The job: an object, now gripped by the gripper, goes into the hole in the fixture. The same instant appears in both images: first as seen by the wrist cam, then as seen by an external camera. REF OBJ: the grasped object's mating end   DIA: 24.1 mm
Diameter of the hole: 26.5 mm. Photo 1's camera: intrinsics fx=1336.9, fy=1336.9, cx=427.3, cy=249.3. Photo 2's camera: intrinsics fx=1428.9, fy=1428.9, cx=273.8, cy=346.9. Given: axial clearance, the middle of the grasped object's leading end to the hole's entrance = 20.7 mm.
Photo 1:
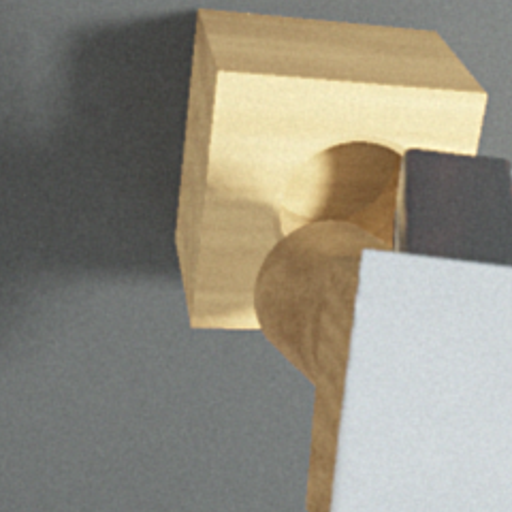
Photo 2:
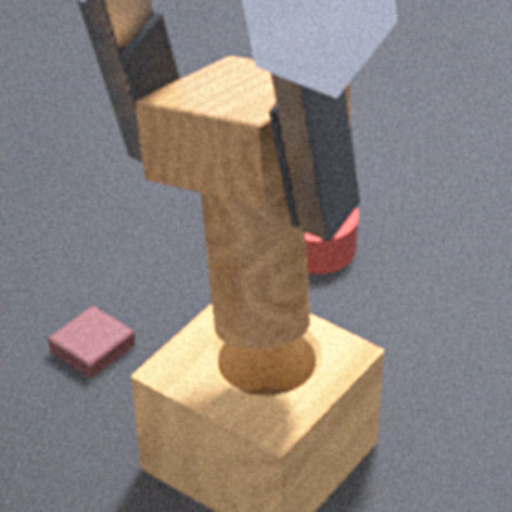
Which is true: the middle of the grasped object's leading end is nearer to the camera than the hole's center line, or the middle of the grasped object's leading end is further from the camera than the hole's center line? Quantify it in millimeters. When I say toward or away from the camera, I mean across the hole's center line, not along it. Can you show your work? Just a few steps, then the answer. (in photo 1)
Photo 1: tip at (324, 291), hole at (355, 213)
Photo 2: tip at (262, 324), hole at (266, 355)
Let g be the gap along the axis, d the offset away from photo 1's camera, and s the offset to the right in photo 1
s ≈ -10.1 mm
In photo 1 it looks 9.4 mm out along the axis: 0.46 g + 0.89 d + 0.04 s = 9.4
In photo 2 it looks 7.7 mm out along the axis: 0.71 g - 0.1 d + 0.7 s = 7.7
Solving: g = 20.8 mm, d = 0.2 mm
Answer: 0.2 mm further
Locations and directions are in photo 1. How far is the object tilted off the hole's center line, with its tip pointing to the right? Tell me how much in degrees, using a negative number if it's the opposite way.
-14
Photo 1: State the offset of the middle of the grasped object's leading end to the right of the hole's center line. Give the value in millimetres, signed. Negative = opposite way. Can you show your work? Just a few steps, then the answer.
Tip at (324, 291), hole at (355, 213)
Gap along the axis ≈ 20.7 mm
Pushed straight in, it lands at (303, 236)
Its miss has a component of 56.9 px to the left
Scale that way ≈ 5.65 px/mm
Offset = 56.9 / 5.65 = 10.1 mm
Answer: -10.1
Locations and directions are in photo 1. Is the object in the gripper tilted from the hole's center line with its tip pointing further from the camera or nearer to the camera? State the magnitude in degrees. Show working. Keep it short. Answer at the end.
Tip at (324, 291)
10 mm back along its center line: (346, 309)
If it were straight, that would be at (334, 321)
The difference has a component of 5.5 px nearer to the camera
At about 5.44 px/mm, that's 5.5 / 5.44 = 1.0 mm
Its back end leans asin(1.0 / 10) = 6° that way, so its tip points further from the camera
Answer: 6 degrees further
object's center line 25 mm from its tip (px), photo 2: (254, 233)
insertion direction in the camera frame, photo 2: [0.00, 0.72, 0.70]
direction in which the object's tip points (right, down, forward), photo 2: [0.07, 0.87, 0.49]
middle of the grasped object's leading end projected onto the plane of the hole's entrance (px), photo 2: (262, 383)
